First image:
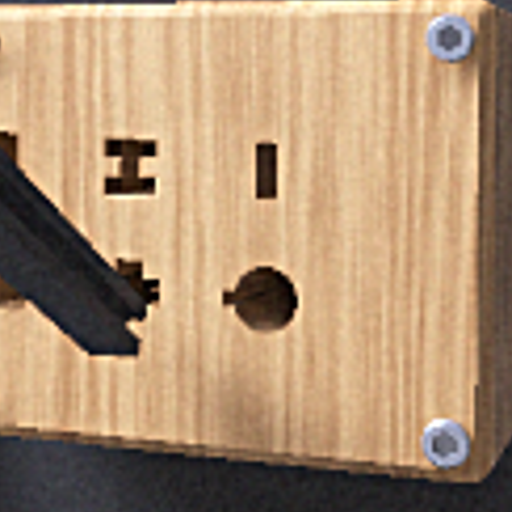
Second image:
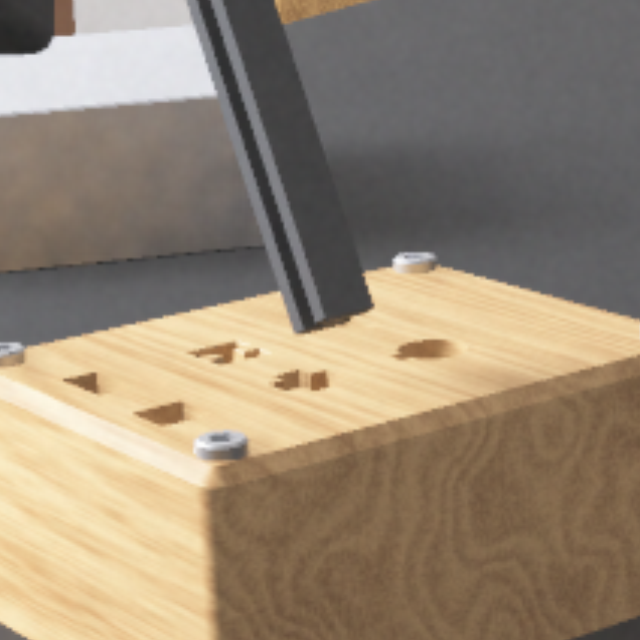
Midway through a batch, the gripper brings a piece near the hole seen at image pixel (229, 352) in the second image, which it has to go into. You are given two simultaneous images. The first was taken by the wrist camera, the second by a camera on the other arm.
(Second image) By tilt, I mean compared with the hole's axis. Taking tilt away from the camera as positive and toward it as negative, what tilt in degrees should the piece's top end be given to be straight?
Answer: -22°

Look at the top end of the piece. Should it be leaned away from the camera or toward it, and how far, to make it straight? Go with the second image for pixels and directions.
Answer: Toward the camera, 22 degrees

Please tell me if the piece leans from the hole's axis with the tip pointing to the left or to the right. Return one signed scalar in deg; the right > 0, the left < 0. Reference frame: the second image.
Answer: +15

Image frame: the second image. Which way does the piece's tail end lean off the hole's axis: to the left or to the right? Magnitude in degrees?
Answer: 15° left

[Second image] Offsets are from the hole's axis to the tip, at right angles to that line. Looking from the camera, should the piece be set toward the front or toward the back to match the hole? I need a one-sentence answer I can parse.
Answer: It should be set toward the back.

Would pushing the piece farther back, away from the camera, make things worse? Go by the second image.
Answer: No
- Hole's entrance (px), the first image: (130, 167)
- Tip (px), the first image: (118, 330)
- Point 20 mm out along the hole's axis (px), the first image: (74, 172)
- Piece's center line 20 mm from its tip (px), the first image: (65, 278)
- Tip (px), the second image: (334, 323)
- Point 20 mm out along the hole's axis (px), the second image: (220, 204)
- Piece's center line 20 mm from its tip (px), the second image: (285, 171)
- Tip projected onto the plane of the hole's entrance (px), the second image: (337, 384)
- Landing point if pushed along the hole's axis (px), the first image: (139, 323)

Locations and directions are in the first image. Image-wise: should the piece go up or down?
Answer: Up

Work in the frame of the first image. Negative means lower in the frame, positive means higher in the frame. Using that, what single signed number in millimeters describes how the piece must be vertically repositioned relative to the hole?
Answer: +21.7 mm
